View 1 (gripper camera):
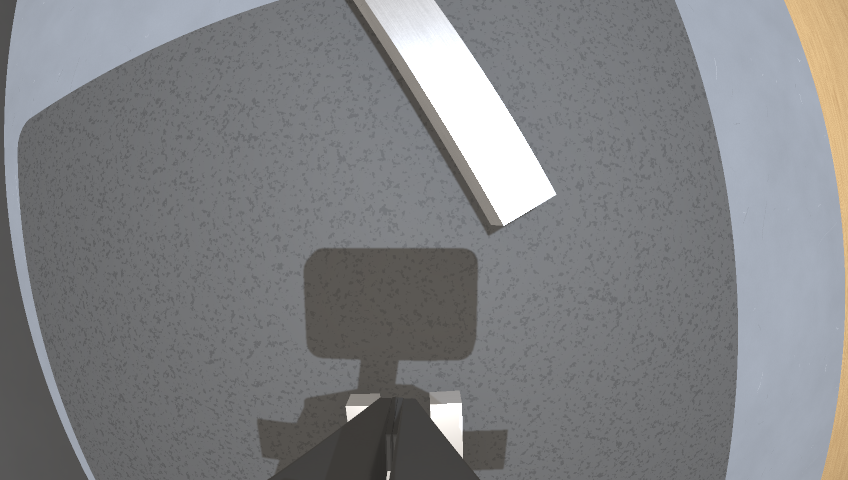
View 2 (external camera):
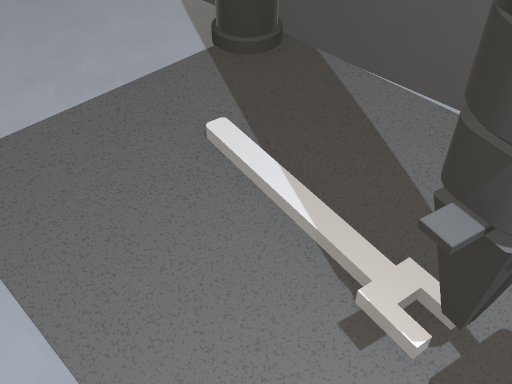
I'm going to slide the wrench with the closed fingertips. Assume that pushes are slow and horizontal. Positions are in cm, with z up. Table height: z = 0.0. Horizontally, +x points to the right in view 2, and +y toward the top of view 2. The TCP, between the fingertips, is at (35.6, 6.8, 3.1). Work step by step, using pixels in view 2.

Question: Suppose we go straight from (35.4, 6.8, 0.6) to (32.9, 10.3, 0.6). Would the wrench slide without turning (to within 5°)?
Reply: Center of mass: (316, 218)
Path: (446, 339) to (397, 295)
Looking along the push, its line passes 0.1 cm left of the center of mass.
That leaves almost no lever to turn it.
Answer: Yes.
